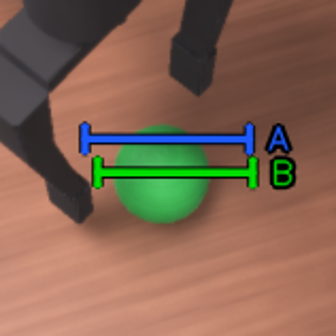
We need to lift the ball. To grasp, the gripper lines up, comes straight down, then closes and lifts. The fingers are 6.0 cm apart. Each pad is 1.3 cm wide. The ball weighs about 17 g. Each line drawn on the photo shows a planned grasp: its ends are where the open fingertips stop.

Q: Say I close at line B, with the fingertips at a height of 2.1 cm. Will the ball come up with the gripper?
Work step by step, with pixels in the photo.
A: Open fingertips: (97, 172) and (252, 172)
Way in: clear.
The fingers overlap it by 1.6 cm from their tips.
Width at the pads: 3.6 cm
Once gripped, the pads press on it about 10° from head-on.
Weight: about 17 g
Center of mass: (161, 174), 0.1 cm horizontally from the middle of where it's gripped
The pads can hold that.
Answer: Yes
